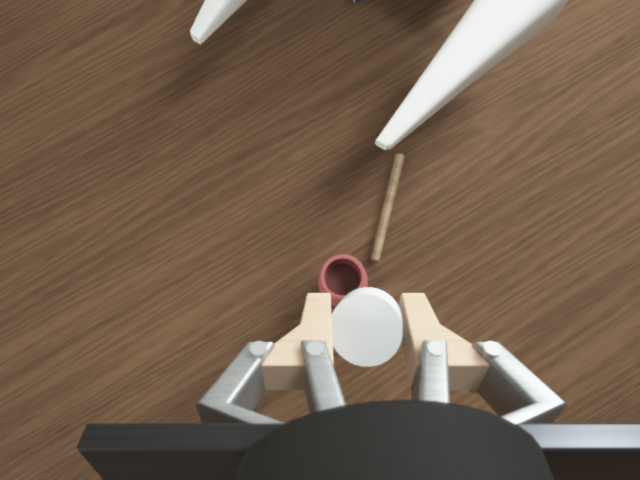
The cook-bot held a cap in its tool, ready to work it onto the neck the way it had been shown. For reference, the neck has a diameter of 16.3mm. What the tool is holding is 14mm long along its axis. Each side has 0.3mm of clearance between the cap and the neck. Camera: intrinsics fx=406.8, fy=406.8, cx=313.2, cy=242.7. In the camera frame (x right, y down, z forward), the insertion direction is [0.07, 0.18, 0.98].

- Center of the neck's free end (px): (342, 276)
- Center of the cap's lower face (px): (368, 320)
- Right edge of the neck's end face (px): (365, 276)
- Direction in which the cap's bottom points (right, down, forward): [0.21, -0.03, 0.98]
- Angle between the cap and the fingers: 40 degrees
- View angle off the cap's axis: 13 degrees

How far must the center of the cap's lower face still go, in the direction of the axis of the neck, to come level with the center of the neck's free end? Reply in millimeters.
Unclear when looking along the axis: probably 6 to 22 mm. A look from the side would settle it.
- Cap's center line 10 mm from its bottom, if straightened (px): (370, 320)
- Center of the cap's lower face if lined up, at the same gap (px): (342, 273)

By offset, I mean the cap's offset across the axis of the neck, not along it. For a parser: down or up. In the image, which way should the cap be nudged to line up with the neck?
up

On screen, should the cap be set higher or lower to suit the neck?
higher

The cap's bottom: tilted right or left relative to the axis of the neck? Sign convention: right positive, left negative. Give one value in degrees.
8

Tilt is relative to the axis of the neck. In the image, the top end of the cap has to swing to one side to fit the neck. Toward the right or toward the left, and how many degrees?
Toward the right, 8°

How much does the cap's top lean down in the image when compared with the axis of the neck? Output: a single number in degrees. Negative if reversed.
12

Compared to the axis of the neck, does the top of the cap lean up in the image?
No
